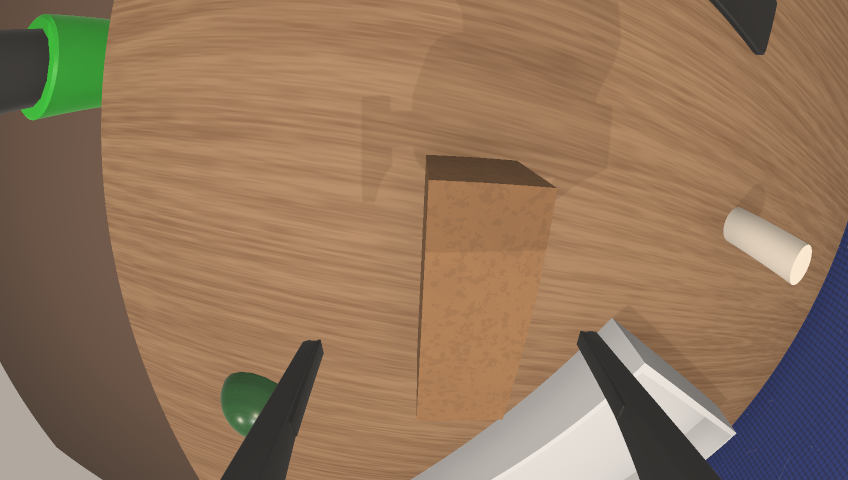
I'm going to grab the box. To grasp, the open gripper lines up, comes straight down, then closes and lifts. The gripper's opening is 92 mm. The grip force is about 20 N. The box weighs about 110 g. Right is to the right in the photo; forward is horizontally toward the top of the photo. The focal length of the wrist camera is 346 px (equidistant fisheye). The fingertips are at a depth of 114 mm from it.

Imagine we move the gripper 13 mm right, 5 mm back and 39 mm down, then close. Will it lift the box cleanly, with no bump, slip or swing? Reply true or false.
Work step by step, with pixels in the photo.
Open fingertips: [372, 298] and [570, 292]
Their height above the table: 57 mm
Way in: clear.
The fingers overlap it by 4 mm from their tips.
Width at the pads: 50 mm
Once gripped, the pads press on it head-on.
Weight: about 110 g
Center of mass: [468, 295], 16 mm horizontally from the middle of where it's gripped
The pads can hold that.
Answer: true

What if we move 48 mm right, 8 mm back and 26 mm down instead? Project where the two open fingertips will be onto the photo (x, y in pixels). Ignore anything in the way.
[453, 322] and [640, 308]

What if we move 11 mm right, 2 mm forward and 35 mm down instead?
[365, 291] and [571, 284]

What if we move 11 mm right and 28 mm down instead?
[363, 303] and [576, 296]

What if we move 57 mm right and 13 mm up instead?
[490, 372] and [704, 340]

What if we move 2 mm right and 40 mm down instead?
[346, 289] and [549, 284]

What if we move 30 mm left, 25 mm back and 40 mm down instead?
[292, 329] and [478, 329]

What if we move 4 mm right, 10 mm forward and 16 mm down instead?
[339, 299] and [578, 292]

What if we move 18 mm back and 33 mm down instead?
[345, 330] and [543, 324]
